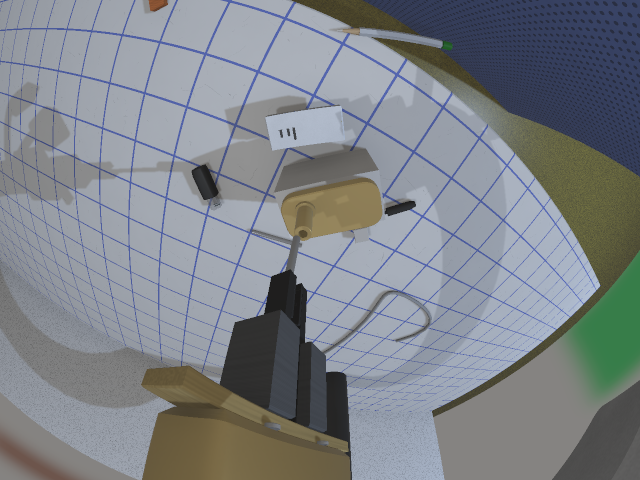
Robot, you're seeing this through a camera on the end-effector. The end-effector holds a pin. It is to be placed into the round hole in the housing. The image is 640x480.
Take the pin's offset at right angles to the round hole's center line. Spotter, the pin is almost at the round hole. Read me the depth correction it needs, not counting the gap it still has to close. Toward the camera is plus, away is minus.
+3.5 mm

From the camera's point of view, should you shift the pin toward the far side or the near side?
The near side

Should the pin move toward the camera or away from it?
toward

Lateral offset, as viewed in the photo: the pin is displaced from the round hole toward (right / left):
Left

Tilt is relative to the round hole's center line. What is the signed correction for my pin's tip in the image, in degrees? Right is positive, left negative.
-3°
